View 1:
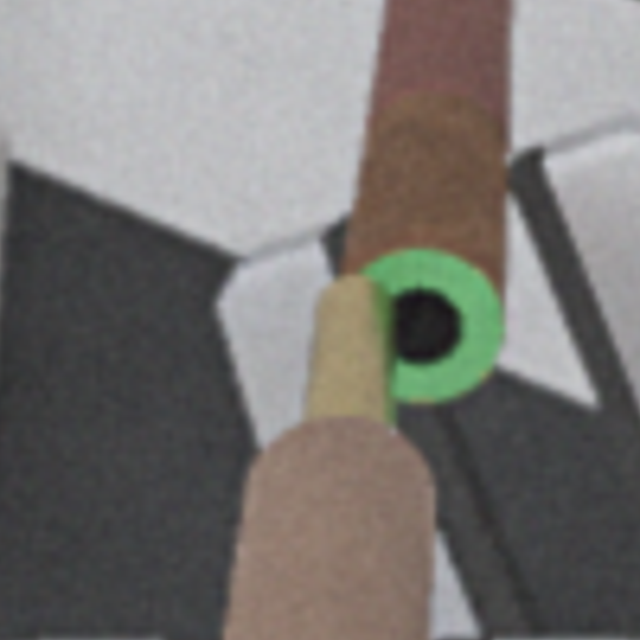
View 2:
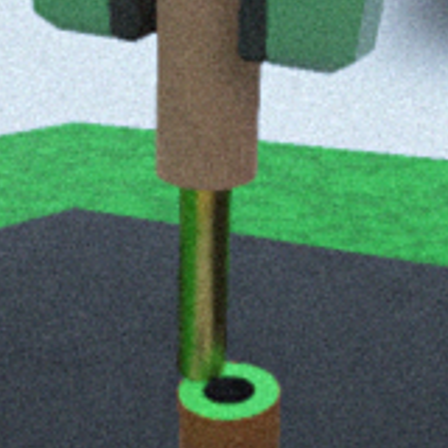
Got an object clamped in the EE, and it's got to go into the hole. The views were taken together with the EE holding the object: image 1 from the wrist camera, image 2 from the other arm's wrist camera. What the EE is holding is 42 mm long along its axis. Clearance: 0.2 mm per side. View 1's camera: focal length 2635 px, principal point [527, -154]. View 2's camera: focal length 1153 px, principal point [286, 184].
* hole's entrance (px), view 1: [420, 326]
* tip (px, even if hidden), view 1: [356, 308]
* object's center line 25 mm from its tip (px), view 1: [332, 592]
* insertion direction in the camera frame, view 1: [0.00, -0.30, 0.95]
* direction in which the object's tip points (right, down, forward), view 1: [-0.03, -0.27, 0.96]
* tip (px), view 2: [201, 373]
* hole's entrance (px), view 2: [228, 390]
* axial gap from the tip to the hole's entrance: 0.2 mm
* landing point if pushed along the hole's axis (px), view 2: [201, 375]
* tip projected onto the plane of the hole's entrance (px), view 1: [357, 306]
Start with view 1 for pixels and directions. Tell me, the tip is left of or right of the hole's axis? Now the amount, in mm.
left, 3.1 mm
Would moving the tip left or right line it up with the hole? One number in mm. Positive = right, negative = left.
3.1
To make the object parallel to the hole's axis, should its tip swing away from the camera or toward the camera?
toward
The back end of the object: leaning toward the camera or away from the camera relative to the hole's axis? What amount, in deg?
toward, 2°
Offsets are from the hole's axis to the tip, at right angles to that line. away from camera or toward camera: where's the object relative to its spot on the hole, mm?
toward camera, 0.7 mm
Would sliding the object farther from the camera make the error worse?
No
